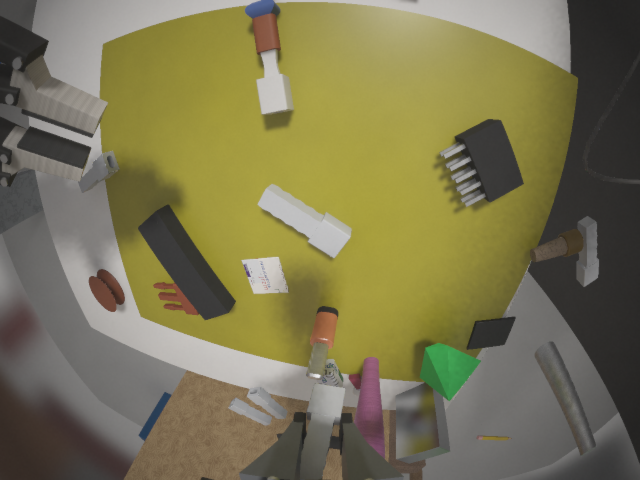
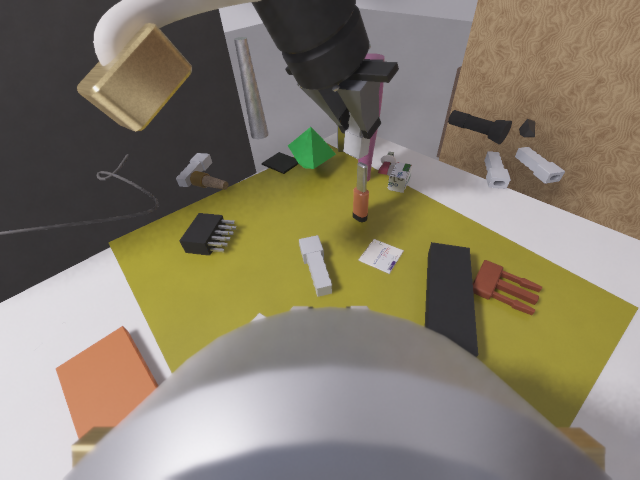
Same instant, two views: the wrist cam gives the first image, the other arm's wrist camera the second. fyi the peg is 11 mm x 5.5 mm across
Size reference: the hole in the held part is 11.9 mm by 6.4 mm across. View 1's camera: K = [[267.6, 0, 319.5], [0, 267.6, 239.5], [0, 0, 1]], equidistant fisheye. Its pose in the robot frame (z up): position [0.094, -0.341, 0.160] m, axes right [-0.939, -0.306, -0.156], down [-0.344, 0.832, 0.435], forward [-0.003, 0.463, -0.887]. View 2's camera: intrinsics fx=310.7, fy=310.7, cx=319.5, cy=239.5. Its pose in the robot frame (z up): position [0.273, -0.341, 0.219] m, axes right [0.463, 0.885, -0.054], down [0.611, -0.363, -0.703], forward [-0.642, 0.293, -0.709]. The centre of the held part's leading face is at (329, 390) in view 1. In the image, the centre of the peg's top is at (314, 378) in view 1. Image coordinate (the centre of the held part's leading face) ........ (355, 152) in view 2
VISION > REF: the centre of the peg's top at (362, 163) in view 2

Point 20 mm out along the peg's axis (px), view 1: (308, 405)
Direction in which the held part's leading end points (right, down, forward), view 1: [0.20, -0.49, 0.85]
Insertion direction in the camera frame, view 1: [0.16, -0.44, 0.89]
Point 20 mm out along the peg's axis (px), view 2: (363, 143)
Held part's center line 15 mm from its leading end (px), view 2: (357, 137)
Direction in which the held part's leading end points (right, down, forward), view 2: [-0.02, 0.71, 0.70]
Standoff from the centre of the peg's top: 0.0061 m
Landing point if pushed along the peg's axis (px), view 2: (355, 158)
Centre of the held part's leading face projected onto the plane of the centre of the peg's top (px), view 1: (330, 382)
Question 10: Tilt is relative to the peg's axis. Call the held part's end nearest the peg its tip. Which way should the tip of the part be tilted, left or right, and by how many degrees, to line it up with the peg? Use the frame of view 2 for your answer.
Right, 4 degrees
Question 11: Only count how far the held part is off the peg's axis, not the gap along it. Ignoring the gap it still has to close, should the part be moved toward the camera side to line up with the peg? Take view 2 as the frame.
Yes
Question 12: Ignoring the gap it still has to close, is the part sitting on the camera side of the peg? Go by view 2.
No
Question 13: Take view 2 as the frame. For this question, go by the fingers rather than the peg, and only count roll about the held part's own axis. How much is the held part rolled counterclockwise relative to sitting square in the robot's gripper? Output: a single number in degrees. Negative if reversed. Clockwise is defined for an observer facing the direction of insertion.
0
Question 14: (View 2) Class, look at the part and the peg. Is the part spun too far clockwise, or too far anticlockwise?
anticlockwise
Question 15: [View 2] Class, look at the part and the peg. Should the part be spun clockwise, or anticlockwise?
clockwise
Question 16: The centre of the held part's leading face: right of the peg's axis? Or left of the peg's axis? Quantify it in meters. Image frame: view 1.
0.0108 m right
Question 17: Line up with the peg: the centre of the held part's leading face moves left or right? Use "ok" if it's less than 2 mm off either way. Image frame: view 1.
Left
